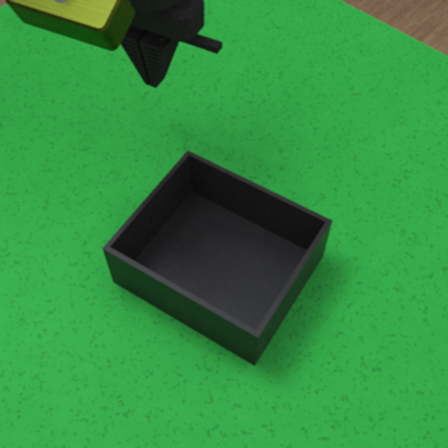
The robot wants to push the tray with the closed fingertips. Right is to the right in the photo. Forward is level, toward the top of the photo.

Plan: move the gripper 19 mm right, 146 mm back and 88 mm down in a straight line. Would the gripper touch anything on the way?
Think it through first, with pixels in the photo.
Path of the gripper's tip: (155, 81) to (177, 292)
Height above the table: 96 mm to 7 mm
After 82 mm, a finger hits the tray at (168, 175).
Answer: Yes.
